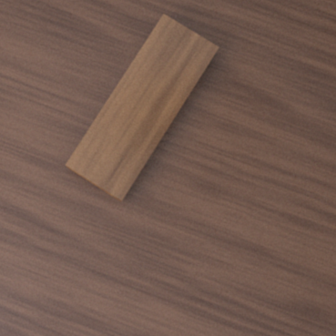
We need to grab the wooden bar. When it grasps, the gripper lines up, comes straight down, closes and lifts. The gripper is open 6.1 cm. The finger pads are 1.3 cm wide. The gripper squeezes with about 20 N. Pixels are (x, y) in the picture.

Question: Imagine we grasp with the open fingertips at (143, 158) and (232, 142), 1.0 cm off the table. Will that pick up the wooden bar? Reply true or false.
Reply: false
